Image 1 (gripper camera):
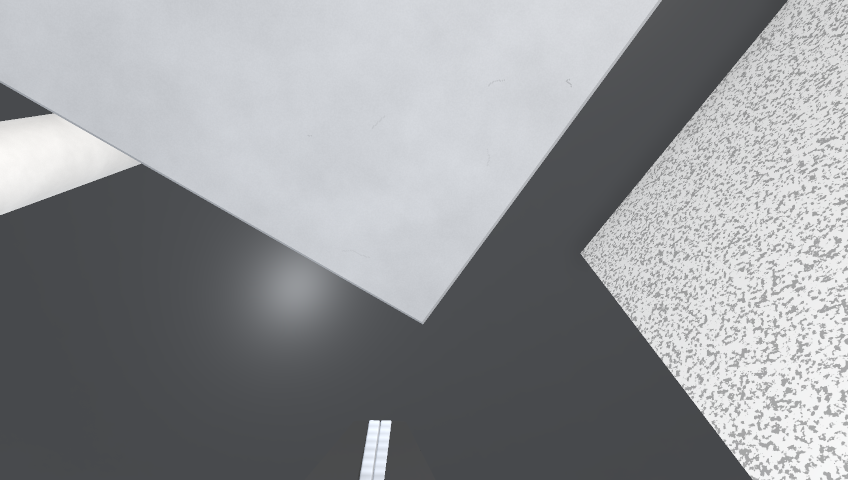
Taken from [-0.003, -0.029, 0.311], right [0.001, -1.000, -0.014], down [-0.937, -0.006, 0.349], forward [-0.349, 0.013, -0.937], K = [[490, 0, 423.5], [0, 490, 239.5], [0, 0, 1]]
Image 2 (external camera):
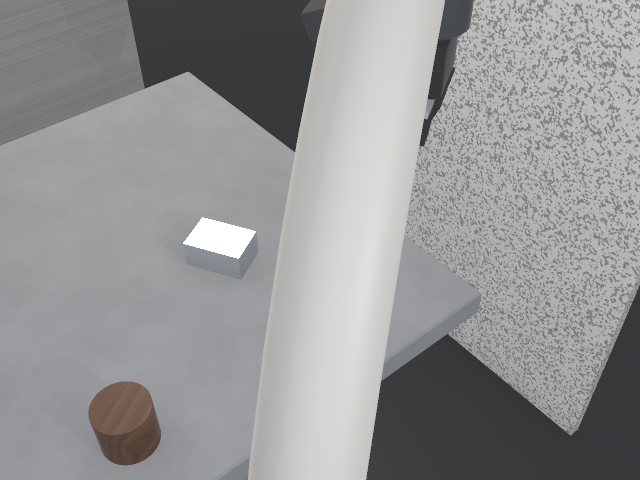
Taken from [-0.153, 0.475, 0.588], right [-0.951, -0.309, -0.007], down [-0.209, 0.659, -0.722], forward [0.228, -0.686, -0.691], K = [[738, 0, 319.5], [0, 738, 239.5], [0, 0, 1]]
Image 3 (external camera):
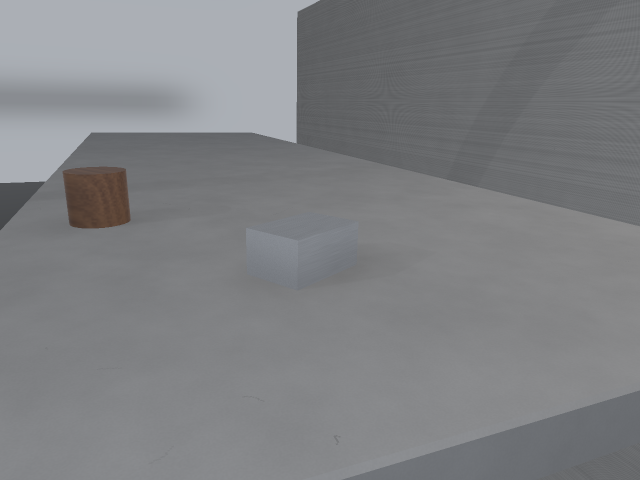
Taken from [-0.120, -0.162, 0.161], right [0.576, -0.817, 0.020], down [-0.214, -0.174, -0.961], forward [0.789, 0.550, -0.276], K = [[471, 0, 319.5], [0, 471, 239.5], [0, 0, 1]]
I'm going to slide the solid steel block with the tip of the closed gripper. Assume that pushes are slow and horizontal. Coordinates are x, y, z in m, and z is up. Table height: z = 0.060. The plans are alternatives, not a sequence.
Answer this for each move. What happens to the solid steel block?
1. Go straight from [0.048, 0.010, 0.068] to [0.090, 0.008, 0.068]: It slides along with almost no turn.
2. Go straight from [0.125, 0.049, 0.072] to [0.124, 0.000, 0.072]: It slides, and turns clockwise by about 50° (seen from above).
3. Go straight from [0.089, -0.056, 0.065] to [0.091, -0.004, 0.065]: It slides, and turns clockwise by about 25° (seen from above).
